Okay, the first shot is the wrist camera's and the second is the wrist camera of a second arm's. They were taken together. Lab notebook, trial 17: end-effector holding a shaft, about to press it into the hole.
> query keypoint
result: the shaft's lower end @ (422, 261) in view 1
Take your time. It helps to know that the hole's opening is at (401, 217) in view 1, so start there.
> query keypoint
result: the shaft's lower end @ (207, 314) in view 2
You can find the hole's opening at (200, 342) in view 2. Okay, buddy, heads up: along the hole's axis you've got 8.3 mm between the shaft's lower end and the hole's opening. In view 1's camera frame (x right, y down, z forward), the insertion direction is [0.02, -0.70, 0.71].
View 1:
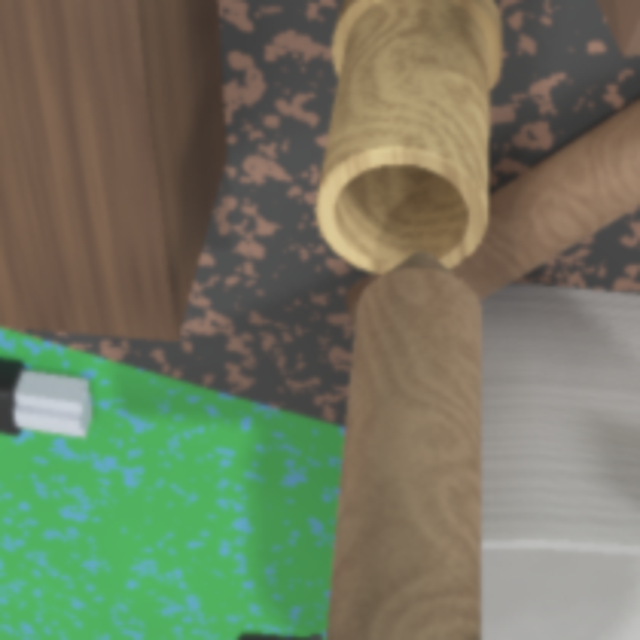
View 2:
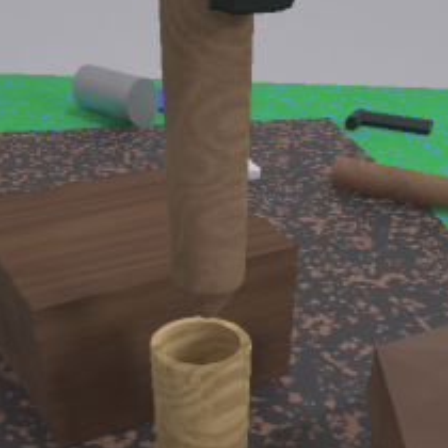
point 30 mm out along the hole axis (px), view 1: (385, 395)
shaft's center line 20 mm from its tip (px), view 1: (416, 385)
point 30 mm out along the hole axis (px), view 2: (198, 206)
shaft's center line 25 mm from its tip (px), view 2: (207, 194)
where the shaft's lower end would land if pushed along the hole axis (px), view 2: (208, 348)
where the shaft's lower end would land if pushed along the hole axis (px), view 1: (425, 217)

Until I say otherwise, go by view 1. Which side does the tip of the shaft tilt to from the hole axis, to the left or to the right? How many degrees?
1 degree left

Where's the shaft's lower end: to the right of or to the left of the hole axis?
right

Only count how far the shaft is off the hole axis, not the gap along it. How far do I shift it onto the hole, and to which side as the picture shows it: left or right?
3.1 mm to the left
